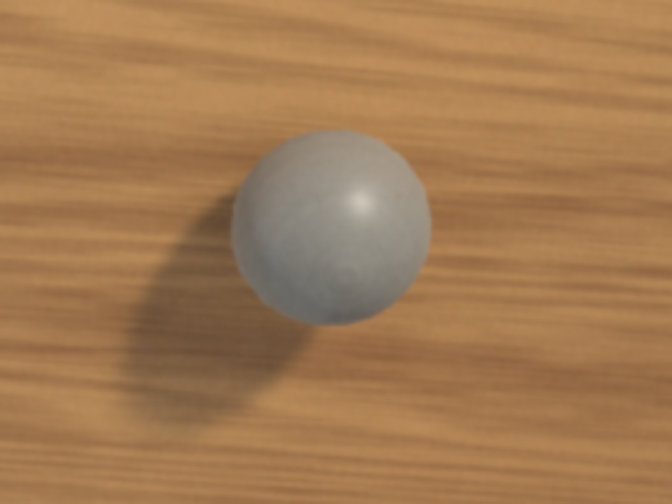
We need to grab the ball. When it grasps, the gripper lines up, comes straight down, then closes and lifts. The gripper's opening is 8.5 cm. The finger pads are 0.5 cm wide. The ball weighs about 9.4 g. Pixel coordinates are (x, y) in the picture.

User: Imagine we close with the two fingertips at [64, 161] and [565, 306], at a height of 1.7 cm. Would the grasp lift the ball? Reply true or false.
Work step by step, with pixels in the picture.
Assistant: Way in: clear.
The fingers overlap it by 1.4 cm from their tips.
Width at the pads: 2.9 cm
Once gripped, the pads press on it about 10° from head-on.
Weight: about 9.4 g
Center of mass: [329, 228], 0.1 cm horizontally from the middle of where it's gripped
The pads can hold that.
Answer: true
